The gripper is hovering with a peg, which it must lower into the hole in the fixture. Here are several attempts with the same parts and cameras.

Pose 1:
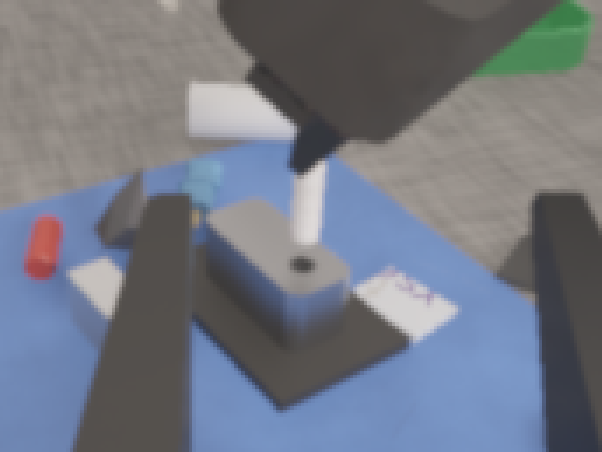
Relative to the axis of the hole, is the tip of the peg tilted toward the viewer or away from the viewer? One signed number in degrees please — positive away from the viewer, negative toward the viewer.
0
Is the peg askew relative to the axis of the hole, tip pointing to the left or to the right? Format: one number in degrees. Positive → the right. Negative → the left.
0

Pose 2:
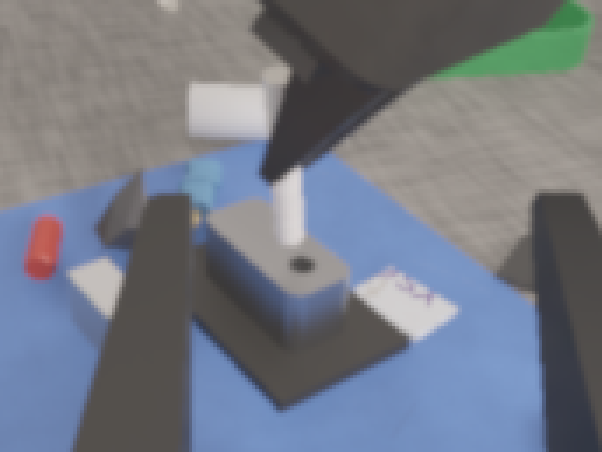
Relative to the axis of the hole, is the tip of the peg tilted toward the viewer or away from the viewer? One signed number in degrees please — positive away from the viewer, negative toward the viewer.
+10
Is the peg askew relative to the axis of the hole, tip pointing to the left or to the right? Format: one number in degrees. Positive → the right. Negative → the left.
+6

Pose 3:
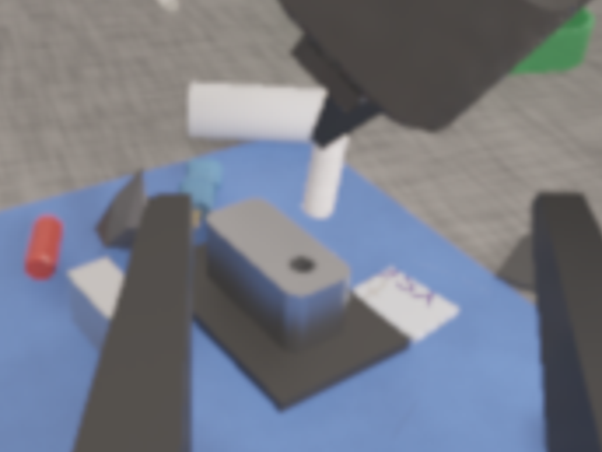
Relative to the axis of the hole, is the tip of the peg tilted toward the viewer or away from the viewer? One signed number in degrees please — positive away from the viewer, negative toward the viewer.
+3
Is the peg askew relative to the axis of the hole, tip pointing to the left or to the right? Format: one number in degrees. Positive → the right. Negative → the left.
-4

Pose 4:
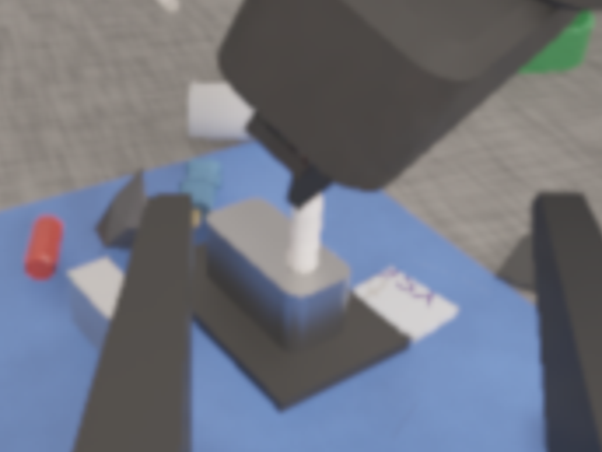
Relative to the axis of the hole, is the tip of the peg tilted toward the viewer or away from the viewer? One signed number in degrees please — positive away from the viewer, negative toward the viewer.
0
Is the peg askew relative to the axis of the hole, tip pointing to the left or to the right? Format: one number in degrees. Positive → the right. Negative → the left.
0

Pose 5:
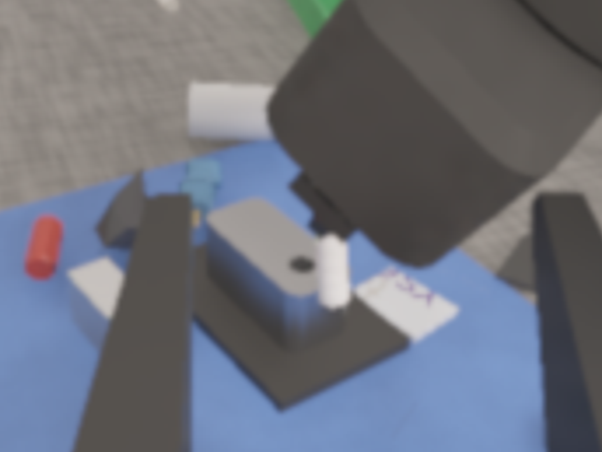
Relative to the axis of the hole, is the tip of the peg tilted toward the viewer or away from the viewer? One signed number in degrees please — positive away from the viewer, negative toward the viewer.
-7
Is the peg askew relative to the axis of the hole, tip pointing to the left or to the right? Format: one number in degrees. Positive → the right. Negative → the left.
+8

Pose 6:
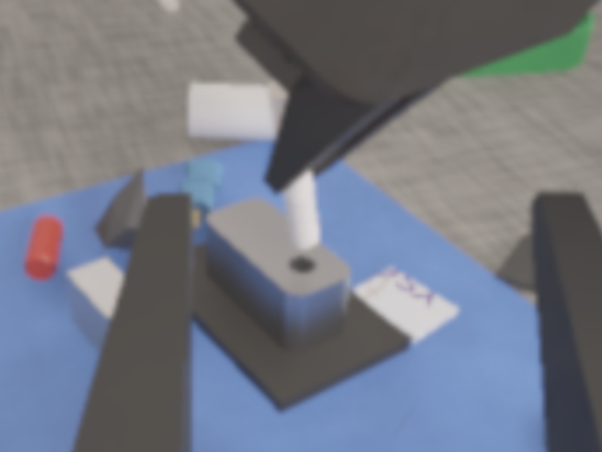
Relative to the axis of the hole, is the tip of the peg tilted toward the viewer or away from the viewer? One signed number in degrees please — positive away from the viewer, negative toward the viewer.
+15
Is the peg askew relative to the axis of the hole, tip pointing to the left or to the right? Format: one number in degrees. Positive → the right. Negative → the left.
+8

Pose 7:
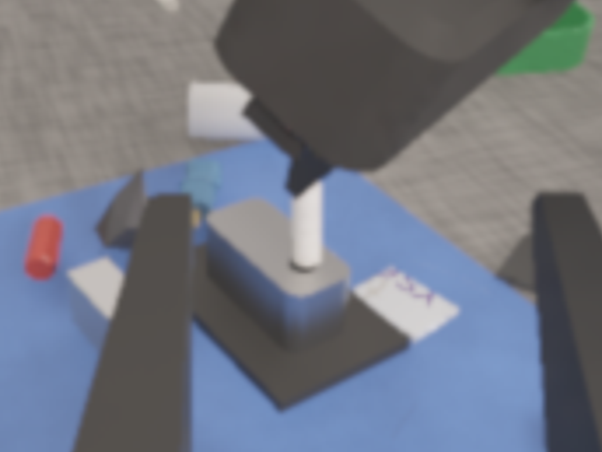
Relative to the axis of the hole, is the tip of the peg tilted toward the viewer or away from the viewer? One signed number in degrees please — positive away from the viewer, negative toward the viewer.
-7
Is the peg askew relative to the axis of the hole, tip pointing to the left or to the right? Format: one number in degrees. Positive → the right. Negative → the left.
+5

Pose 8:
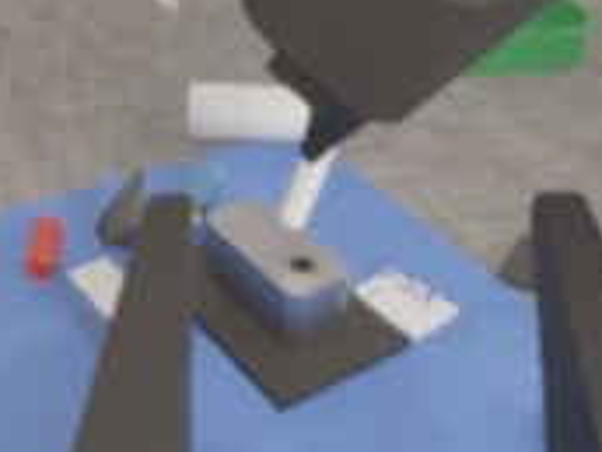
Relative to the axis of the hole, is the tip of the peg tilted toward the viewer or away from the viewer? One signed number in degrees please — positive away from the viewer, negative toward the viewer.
-4
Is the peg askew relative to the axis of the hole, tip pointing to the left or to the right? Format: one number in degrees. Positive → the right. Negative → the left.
-16
